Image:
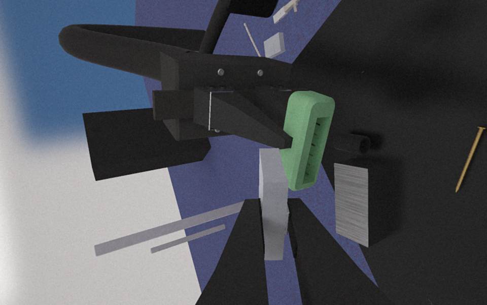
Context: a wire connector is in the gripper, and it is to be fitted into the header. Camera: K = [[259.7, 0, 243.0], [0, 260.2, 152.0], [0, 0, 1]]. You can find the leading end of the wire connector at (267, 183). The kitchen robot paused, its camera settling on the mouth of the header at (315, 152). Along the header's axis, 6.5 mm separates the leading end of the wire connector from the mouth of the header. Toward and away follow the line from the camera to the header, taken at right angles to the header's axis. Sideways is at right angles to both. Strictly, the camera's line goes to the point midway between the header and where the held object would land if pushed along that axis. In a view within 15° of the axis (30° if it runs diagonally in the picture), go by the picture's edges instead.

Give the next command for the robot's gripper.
Tilt the wire connector's rear end 19° toward the top of the picture and 21° to the far side, pivoting on its leading end. Turn it 7° clockwise, as seen from its rear end. Move the wire connector 28 mm toward the top of the picture and 21 mm to the far side. Then slide it straight in.
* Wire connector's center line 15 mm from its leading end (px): (270, 204)
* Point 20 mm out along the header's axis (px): (343, 169)
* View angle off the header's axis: 51°
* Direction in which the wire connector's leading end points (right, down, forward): [0.00, -0.48, 0.88]
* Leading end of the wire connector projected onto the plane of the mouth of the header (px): (260, 177)
